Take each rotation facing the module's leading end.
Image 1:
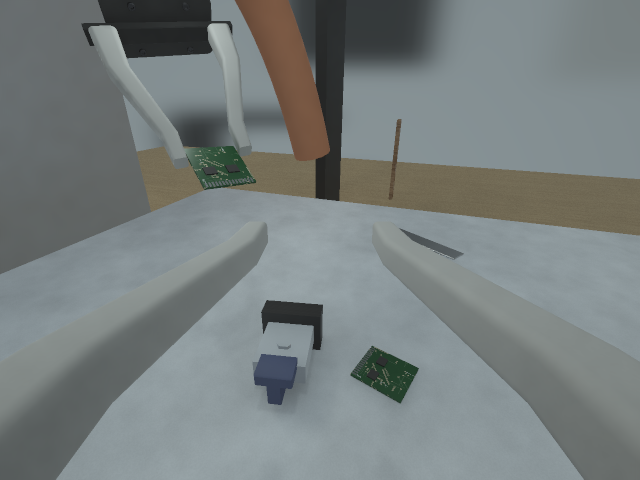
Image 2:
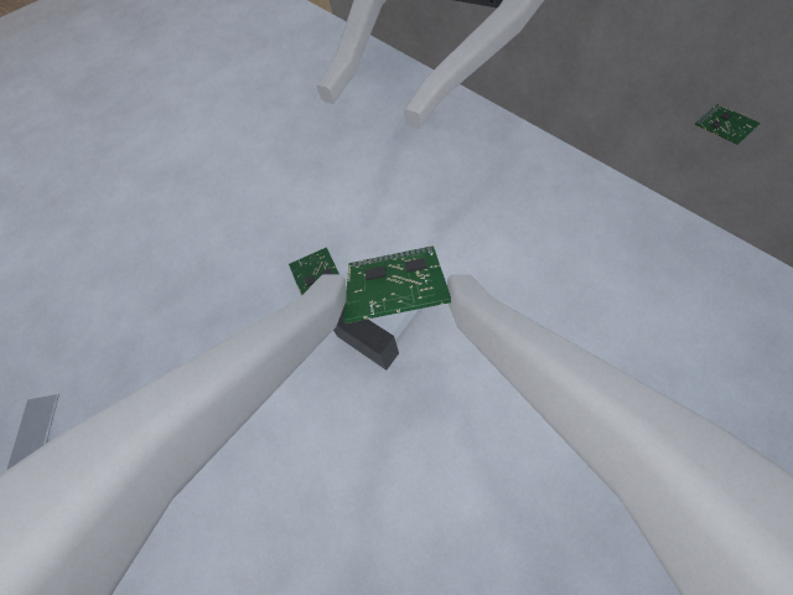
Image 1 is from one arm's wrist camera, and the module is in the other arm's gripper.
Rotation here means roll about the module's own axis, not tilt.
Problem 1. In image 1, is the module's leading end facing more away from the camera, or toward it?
toward
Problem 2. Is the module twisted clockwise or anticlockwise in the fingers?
clockwise
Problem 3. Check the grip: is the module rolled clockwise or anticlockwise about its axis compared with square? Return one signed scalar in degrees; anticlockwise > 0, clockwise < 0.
-11
